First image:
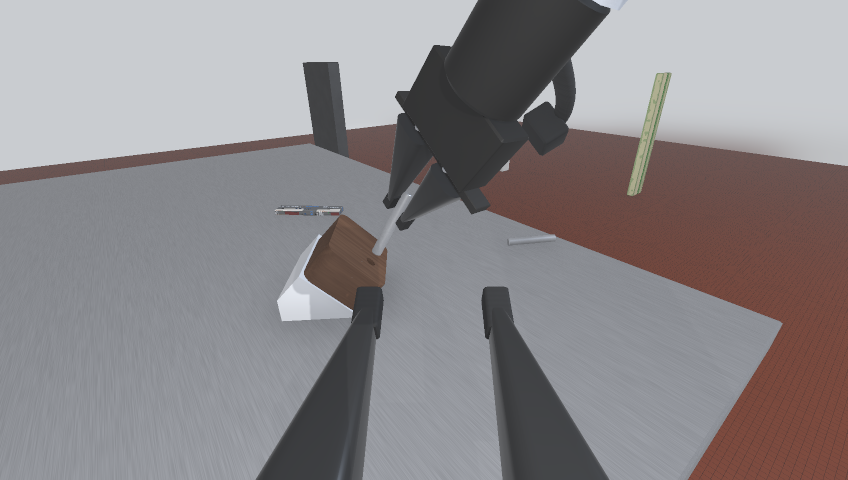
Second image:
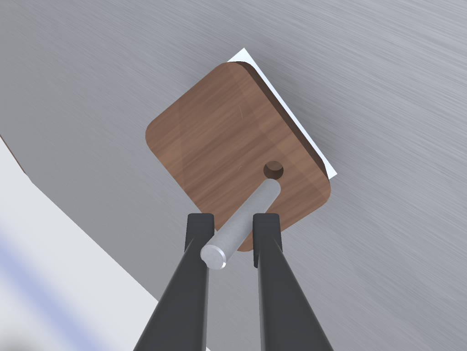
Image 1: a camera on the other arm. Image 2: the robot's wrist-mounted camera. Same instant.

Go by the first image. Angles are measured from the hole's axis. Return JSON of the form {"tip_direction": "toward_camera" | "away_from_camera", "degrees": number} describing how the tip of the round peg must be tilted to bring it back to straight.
{"tip_direction": "away_from_camera", "degrees": 2}

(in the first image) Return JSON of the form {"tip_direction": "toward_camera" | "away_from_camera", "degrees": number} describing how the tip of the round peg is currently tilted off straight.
{"tip_direction": "toward_camera", "degrees": 2}

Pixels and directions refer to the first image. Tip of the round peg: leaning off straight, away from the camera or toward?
Toward

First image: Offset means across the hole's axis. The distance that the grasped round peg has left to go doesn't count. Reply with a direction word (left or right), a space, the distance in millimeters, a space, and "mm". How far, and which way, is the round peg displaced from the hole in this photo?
left 2 mm

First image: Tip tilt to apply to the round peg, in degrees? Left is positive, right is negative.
+14°

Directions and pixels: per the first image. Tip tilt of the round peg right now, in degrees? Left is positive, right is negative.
-14°

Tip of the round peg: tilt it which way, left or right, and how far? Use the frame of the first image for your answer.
14° to the left

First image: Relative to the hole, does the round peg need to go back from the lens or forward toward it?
Back from the lens, 4 mm.

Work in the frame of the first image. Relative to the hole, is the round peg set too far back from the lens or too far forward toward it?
Too far forward toward the lens, 4 mm.

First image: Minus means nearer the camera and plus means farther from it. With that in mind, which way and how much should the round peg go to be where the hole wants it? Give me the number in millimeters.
+4 mm
